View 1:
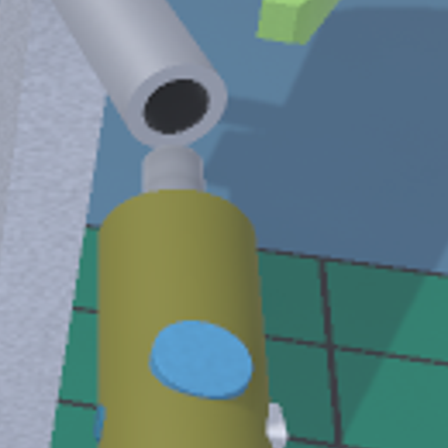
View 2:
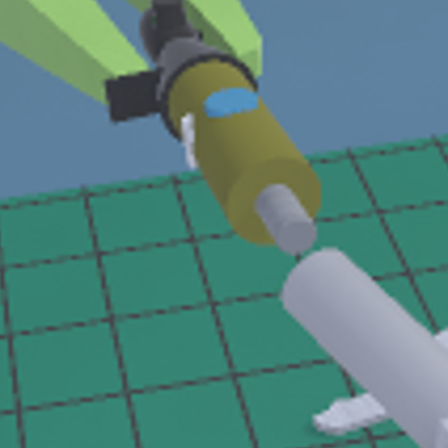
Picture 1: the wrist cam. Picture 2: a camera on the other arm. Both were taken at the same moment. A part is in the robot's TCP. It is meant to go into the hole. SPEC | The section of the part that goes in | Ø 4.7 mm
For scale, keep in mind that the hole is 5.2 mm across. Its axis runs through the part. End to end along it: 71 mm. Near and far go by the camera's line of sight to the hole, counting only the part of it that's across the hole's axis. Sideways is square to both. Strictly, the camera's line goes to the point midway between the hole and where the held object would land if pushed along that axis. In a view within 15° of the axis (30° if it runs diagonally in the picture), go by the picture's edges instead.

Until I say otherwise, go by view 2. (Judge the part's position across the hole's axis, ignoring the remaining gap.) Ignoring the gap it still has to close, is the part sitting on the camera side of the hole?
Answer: No
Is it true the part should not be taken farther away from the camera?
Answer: Yes
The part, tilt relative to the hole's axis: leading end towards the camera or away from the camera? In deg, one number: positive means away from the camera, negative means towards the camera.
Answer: -18
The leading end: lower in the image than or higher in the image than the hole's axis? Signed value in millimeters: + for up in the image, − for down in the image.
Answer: 2.2
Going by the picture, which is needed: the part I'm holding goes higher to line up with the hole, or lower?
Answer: lower
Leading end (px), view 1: [172, 163]
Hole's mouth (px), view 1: [176, 106]
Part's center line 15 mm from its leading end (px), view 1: [178, 302]
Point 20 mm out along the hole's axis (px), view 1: [270, 251]
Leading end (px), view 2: [297, 237]
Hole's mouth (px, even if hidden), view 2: [314, 281]
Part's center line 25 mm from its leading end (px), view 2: [237, 143]
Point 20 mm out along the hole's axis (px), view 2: [215, 185]
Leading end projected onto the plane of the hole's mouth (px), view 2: [337, 274]
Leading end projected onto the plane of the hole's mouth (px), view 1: [141, 113]
